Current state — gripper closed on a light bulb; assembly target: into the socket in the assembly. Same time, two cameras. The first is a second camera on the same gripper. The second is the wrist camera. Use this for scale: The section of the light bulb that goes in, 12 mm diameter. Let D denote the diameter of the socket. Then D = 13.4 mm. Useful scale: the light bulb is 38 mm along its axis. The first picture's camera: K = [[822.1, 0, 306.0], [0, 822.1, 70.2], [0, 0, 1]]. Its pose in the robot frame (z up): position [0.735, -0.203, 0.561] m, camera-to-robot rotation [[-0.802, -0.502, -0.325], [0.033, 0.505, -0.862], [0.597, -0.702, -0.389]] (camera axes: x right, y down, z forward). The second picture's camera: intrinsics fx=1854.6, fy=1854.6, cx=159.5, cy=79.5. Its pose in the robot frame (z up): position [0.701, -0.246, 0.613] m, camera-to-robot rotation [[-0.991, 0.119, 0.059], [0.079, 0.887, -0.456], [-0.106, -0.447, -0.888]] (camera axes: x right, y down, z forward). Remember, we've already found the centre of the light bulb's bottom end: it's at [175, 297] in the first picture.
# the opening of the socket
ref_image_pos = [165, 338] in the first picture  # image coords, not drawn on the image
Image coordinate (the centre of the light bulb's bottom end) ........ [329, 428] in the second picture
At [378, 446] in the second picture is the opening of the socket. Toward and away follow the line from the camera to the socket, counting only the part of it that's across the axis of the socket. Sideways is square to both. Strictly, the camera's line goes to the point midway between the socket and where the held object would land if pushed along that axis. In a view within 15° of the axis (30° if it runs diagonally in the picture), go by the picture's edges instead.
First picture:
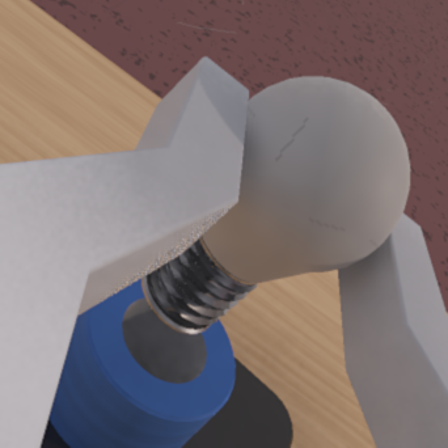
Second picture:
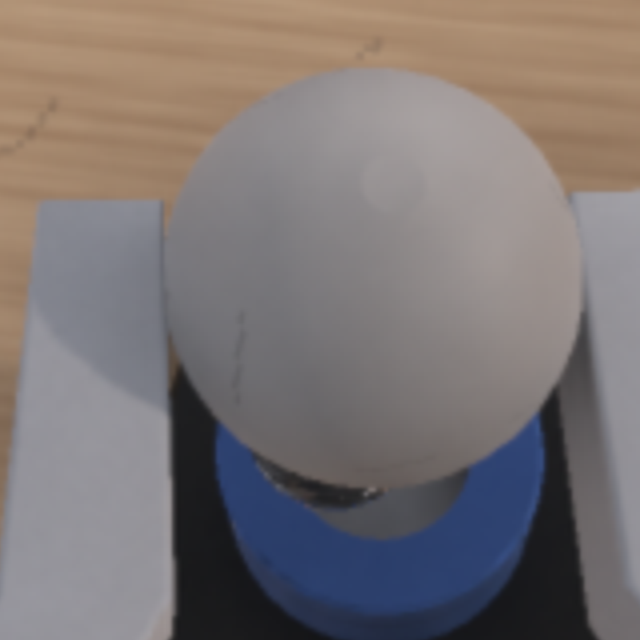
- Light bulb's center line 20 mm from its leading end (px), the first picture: [278, 204]
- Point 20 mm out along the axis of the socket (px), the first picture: [249, 248]
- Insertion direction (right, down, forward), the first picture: [-0.60, 0.70, 0.39]
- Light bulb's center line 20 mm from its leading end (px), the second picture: [359, 317]
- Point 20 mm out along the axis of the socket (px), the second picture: [377, 359]
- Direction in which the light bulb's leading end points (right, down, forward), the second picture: [-0.01, 0.49, 0.87]
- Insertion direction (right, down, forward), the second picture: [0.11, 0.45, 0.89]
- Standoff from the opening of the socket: 8 mm
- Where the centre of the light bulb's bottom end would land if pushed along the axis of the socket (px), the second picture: [332, 459]
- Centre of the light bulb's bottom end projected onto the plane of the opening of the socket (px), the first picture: [143, 332]
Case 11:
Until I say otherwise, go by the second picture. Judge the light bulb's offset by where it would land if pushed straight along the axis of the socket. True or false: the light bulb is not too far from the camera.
True
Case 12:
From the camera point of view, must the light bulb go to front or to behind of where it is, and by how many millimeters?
To behind, 1 mm
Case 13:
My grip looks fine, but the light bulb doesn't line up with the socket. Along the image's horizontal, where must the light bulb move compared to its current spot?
To the right of it.
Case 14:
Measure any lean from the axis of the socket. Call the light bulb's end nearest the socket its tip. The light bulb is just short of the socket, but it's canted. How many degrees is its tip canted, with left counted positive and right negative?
+6°
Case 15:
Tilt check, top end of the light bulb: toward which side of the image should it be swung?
Left
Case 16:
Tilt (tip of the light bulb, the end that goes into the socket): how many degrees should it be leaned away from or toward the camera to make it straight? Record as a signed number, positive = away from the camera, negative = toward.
3°
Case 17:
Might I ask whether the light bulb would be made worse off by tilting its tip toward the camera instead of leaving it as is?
Yes
